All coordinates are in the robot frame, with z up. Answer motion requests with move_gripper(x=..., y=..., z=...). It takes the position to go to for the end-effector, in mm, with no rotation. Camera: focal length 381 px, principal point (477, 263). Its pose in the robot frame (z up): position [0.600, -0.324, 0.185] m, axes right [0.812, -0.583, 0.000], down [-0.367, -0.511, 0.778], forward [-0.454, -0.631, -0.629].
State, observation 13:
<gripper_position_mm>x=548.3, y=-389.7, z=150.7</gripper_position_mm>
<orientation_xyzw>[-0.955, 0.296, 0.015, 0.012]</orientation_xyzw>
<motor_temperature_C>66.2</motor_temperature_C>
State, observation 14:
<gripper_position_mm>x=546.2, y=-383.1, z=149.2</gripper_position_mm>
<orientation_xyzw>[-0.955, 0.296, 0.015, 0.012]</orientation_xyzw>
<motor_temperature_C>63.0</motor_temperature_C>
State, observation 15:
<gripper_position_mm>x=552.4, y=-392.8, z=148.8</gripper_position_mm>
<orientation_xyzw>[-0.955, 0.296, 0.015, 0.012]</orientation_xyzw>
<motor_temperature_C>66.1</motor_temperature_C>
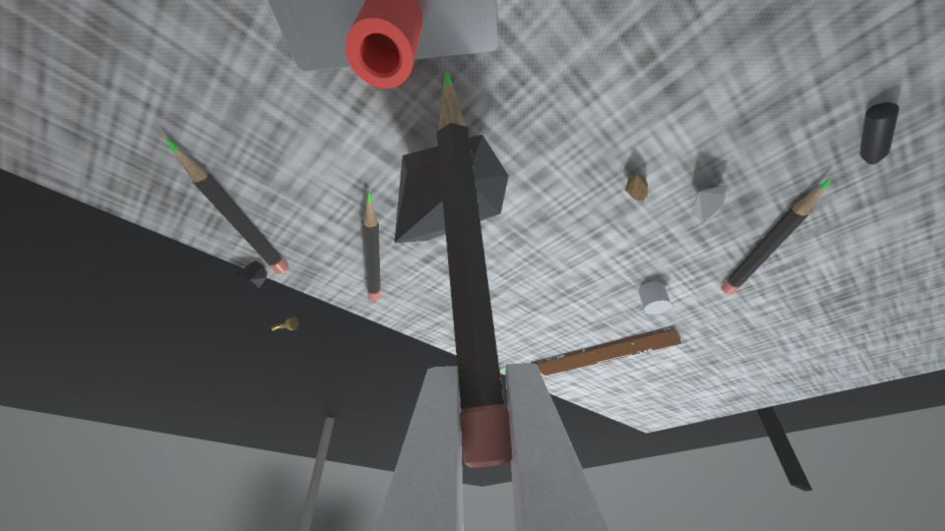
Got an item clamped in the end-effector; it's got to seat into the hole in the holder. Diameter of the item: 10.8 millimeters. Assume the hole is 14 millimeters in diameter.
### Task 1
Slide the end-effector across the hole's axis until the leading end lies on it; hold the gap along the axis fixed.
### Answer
move_gripper(x=531.3, y=-379.4, z=148.8)
